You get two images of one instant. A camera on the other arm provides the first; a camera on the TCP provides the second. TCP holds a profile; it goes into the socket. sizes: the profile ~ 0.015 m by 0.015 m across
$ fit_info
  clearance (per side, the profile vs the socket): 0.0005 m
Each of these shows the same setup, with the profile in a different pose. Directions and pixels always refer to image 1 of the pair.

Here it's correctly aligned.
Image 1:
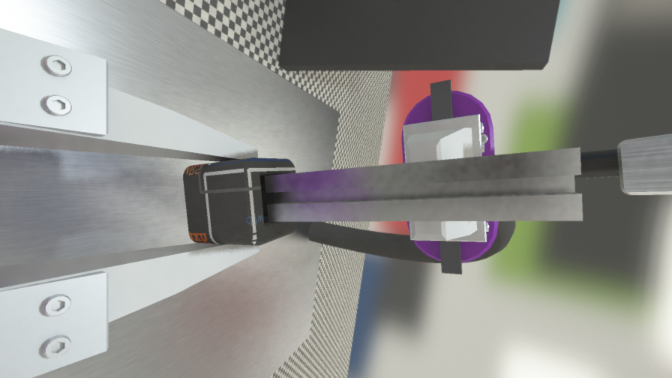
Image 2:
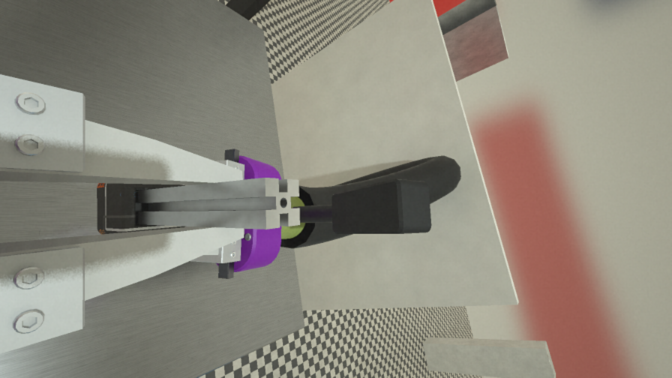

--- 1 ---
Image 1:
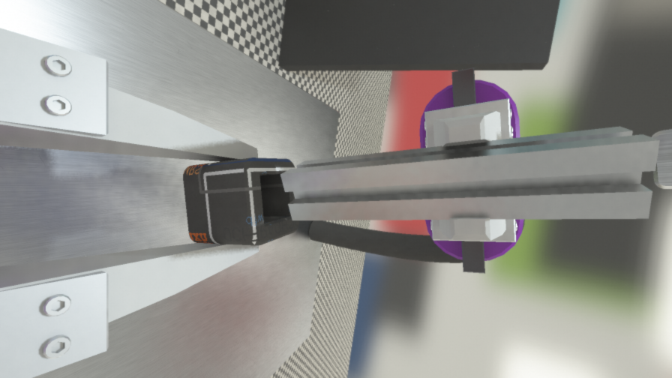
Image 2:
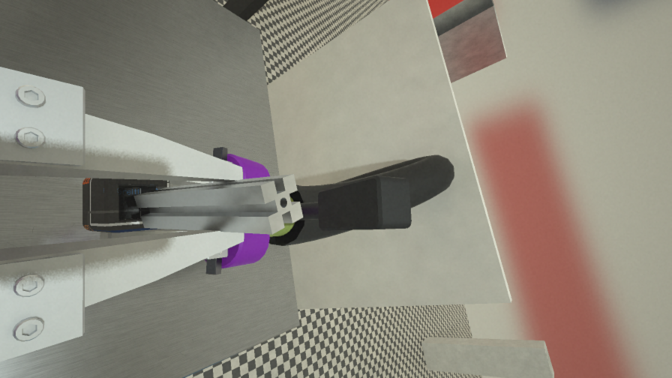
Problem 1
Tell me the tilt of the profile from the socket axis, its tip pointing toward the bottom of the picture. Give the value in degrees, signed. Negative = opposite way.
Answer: 0

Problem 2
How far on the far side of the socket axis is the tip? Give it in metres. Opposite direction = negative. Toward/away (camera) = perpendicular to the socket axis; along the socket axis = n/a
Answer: -0.003

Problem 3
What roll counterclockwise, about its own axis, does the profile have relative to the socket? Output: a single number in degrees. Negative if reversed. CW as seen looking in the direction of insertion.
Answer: 16

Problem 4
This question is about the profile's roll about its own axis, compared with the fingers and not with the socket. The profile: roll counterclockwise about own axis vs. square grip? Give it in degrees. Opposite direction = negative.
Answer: 16

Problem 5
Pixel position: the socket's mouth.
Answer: (278, 196)

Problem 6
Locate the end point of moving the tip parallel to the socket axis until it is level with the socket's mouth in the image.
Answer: (272, 190)

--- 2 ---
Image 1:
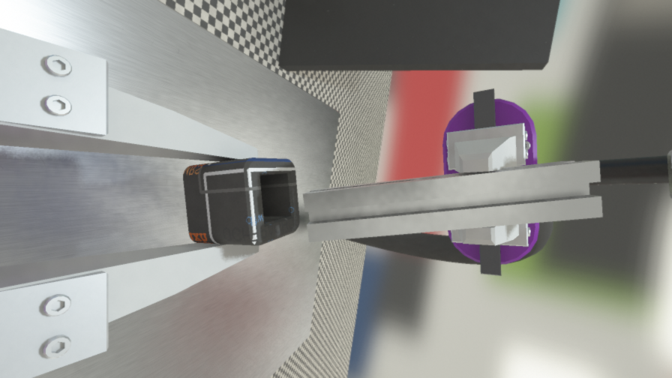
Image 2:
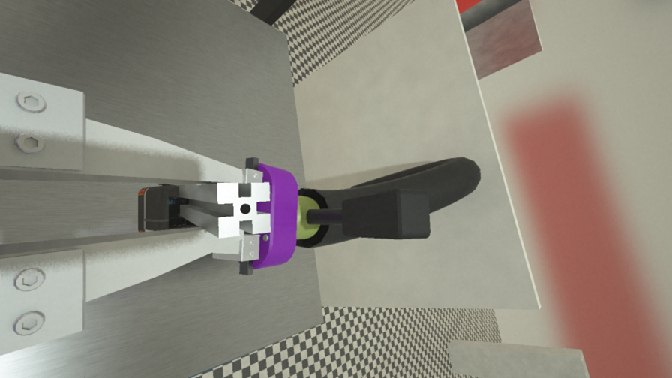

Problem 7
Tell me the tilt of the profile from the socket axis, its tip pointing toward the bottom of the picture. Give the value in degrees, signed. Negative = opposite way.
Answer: 4

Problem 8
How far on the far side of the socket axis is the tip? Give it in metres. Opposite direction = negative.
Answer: 0.001

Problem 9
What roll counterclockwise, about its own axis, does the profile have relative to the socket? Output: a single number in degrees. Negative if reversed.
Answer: 2

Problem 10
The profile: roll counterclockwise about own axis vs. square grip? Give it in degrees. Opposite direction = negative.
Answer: 1

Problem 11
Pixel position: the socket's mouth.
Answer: (278, 196)

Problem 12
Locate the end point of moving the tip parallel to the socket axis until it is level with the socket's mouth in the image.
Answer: (280, 214)
